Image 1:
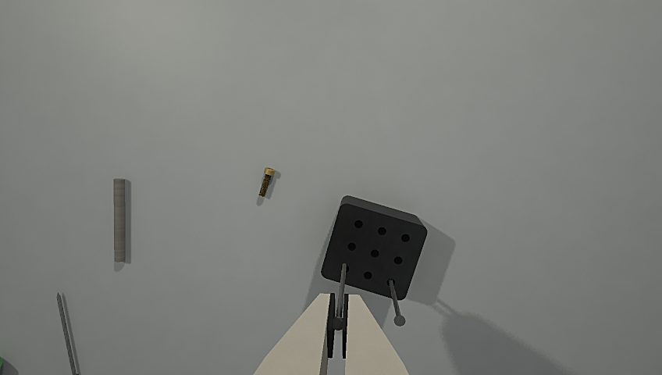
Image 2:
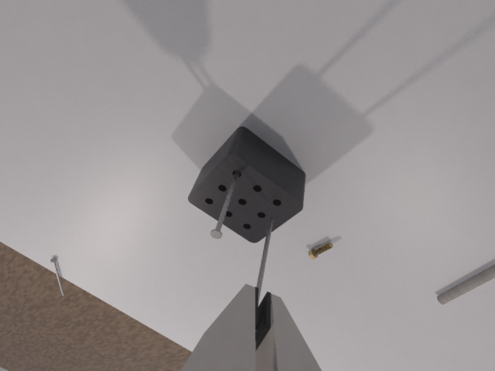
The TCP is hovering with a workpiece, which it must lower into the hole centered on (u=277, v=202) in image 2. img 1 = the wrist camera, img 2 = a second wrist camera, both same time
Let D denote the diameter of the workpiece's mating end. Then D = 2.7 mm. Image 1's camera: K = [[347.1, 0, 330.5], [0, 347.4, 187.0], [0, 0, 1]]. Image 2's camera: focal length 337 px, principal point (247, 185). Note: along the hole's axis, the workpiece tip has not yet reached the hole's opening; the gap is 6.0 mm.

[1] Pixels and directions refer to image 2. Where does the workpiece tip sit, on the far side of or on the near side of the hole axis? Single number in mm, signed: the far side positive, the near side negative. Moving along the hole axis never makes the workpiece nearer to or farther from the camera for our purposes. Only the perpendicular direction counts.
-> 5.7

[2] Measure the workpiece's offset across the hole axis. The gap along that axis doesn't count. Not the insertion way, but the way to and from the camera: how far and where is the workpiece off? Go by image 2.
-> 5.7 mm too far from the camera

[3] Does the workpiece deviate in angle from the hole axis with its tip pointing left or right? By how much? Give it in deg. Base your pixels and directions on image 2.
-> 0°
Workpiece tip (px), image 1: (344, 263)
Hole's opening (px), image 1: (345, 268)
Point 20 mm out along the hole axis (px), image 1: (343, 280)
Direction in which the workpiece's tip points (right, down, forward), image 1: [0.08, -0.13, 0.99]
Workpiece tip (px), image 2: (272, 215)
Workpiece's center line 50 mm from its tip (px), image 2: (259, 282)
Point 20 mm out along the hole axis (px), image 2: (273, 225)
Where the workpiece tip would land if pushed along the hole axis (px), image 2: (273, 208)
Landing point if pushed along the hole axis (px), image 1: (345, 260)

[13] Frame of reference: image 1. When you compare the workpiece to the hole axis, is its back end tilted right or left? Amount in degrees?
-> 0°
